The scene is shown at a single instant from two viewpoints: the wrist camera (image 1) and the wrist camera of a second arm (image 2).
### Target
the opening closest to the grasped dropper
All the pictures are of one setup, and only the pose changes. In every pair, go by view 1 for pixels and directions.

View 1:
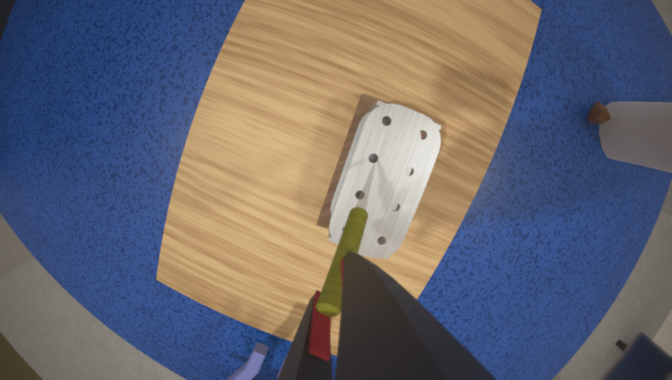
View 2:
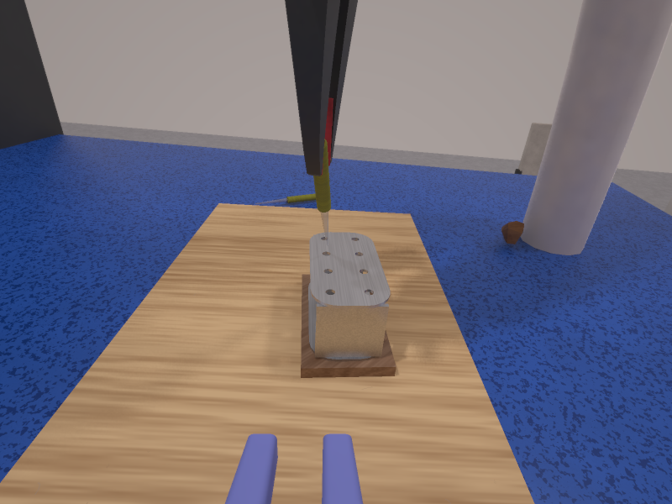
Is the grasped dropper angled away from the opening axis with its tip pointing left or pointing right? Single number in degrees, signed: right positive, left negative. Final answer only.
15
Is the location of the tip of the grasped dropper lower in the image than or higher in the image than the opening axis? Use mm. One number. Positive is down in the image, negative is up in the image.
3
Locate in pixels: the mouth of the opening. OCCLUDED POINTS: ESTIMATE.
(373, 158)
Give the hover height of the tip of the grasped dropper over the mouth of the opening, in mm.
9 mm

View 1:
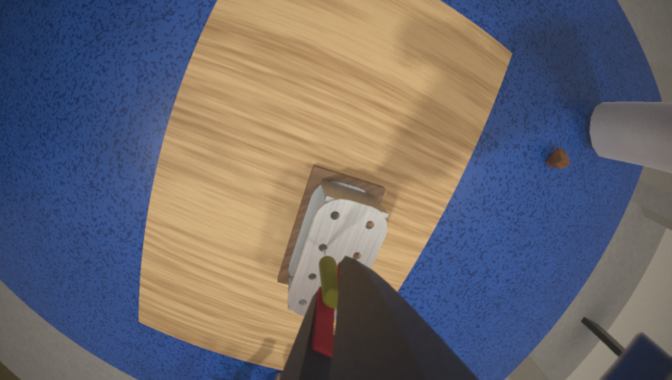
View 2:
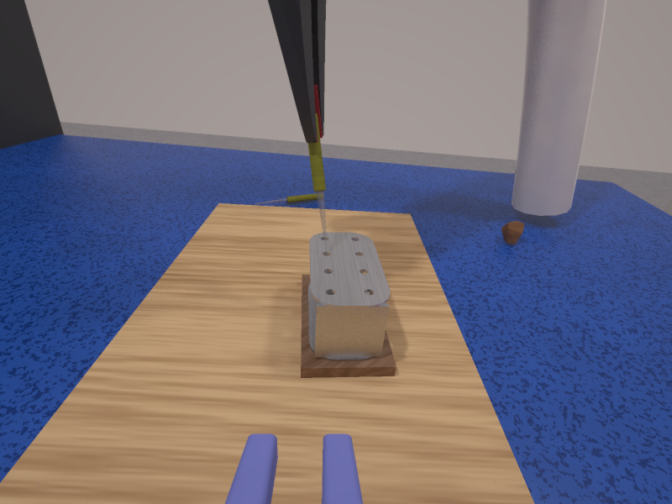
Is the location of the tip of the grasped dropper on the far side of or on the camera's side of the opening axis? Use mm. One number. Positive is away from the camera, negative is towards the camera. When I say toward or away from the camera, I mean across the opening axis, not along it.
0
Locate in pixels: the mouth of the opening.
(323, 247)
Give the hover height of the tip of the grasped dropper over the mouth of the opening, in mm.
3 mm

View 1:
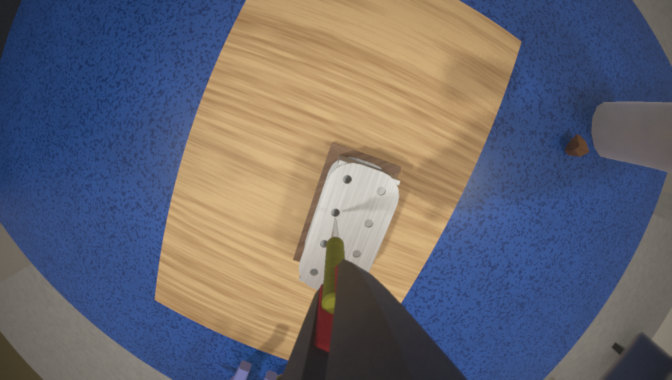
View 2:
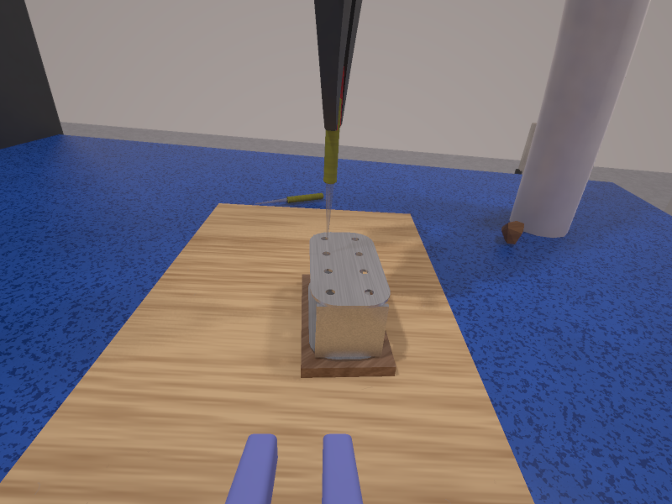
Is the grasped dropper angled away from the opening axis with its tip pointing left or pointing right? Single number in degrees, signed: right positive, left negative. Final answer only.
0
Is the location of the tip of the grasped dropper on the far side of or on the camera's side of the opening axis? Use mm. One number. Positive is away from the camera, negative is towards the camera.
0
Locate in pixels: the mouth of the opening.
(335, 212)
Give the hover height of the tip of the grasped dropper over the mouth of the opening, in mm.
12 mm

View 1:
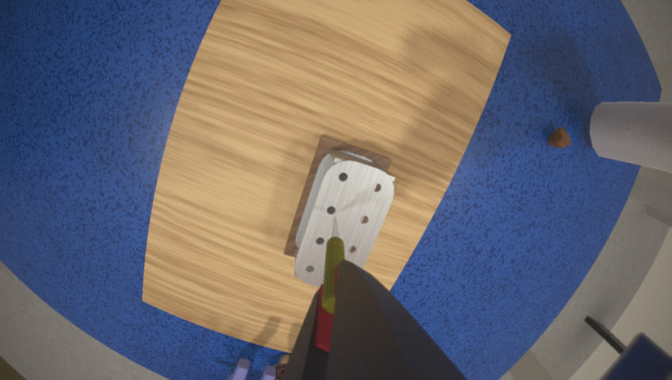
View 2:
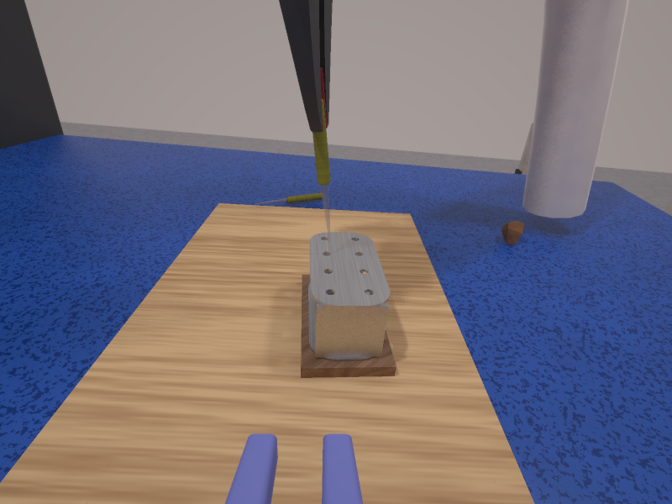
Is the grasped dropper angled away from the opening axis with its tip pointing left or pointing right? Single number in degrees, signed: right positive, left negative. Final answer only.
5
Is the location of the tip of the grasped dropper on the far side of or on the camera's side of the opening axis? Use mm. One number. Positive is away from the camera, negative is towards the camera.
2
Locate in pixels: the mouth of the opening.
(331, 210)
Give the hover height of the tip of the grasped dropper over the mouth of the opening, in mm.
11 mm

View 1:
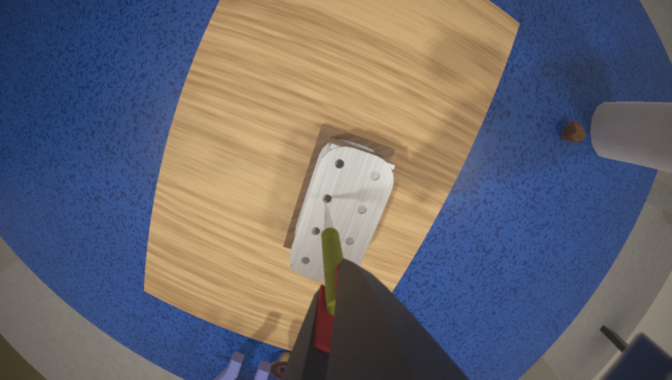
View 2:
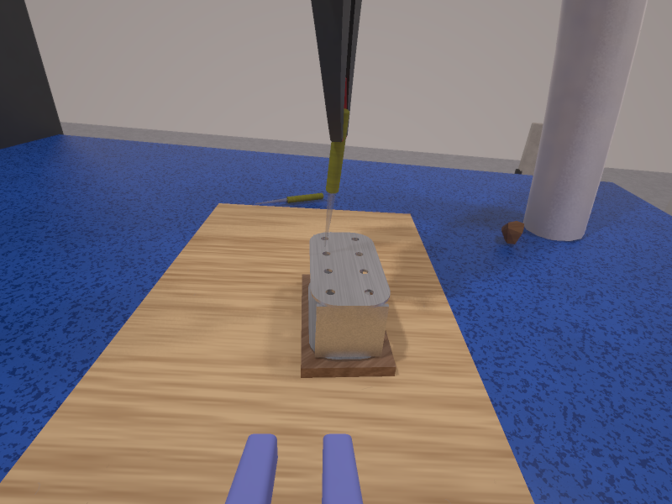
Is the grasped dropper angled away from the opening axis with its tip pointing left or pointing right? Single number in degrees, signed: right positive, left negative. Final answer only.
-2
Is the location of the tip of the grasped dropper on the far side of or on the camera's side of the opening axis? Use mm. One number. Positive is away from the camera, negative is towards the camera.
-1
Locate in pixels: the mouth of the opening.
(327, 198)
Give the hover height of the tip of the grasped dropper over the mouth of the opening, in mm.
6 mm
